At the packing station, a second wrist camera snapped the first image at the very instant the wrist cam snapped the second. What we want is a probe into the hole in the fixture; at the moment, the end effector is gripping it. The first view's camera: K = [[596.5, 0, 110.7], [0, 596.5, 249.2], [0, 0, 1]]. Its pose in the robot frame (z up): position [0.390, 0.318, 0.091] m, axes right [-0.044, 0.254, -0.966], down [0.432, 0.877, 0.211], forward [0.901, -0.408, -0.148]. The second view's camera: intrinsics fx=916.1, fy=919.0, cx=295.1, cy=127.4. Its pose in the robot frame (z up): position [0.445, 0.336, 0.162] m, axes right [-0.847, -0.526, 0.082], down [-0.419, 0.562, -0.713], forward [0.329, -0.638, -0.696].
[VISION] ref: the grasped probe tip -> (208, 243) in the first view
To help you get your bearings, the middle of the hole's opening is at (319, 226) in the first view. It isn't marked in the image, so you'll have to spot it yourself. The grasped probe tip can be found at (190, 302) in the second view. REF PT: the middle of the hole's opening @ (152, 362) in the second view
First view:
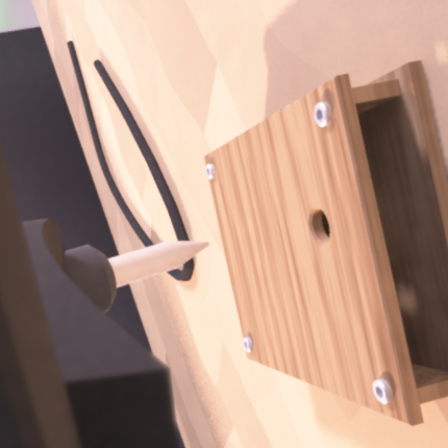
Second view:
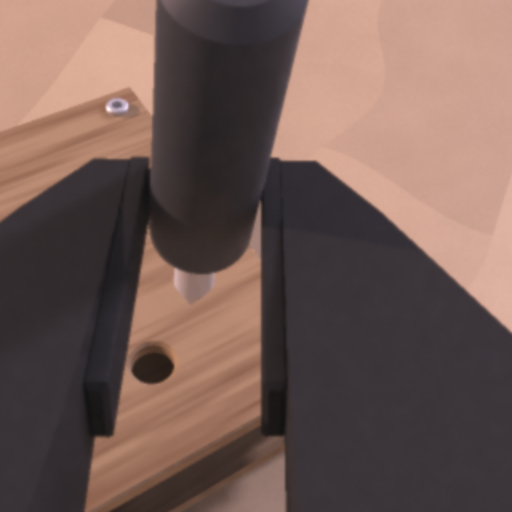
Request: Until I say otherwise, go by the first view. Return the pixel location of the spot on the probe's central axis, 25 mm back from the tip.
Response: (85, 281)
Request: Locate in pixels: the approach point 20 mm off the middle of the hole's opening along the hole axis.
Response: (228, 246)
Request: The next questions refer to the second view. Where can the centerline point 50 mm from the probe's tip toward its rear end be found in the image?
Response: (219, 93)
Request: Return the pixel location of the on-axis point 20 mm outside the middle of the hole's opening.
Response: (149, 289)
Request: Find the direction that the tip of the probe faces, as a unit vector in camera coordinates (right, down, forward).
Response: [-0.15, 0.54, 0.83]
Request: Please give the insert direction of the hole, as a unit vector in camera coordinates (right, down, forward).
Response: [-0.08, 0.71, 0.70]
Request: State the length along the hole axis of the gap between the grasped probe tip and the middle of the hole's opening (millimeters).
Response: 27.1 mm
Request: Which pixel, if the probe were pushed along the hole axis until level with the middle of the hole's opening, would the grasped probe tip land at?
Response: (190, 402)
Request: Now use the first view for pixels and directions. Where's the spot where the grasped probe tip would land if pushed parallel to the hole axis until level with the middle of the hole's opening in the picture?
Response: (340, 214)
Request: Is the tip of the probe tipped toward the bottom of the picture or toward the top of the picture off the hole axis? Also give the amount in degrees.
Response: up, 4°
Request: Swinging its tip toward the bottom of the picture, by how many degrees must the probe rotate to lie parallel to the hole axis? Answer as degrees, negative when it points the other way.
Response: +4
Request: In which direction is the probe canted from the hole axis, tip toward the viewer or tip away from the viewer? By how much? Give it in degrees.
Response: away, 13°
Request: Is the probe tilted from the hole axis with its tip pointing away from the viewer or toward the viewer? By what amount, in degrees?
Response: away, 13°
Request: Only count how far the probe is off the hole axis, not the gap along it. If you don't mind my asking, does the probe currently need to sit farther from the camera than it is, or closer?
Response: farther
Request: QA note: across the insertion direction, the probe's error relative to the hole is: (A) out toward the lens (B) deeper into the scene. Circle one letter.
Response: A
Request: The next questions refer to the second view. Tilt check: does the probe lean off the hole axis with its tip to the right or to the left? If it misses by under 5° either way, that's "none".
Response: none
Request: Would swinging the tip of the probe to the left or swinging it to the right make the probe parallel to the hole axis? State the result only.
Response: right
